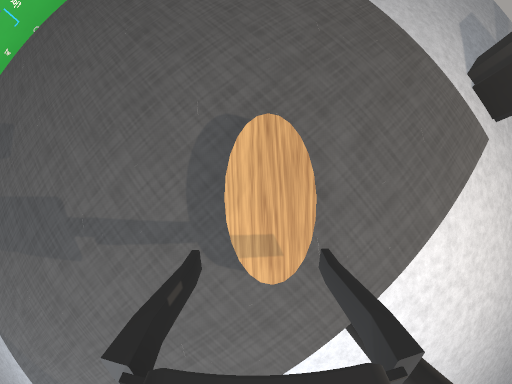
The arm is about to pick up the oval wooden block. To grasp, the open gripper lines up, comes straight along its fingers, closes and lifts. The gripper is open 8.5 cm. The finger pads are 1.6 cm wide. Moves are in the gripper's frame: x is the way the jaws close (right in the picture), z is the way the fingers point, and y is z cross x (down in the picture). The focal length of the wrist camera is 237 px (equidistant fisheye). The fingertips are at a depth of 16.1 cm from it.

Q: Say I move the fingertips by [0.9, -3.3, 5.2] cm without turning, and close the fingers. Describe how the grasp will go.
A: It's held firmly, and lifts cleanly.

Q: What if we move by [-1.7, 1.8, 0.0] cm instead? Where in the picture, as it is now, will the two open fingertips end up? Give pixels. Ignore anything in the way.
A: [182, 279] and [295, 280]

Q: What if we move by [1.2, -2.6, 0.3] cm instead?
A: [215, 226] and [338, 224]

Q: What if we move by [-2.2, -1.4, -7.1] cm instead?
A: [124, 309] and [312, 318]

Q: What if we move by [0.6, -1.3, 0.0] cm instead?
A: [207, 244] and [330, 241]

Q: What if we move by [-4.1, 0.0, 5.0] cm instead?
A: [170, 230] and [261, 231]

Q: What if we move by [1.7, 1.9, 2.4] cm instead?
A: [229, 265] and [329, 262]
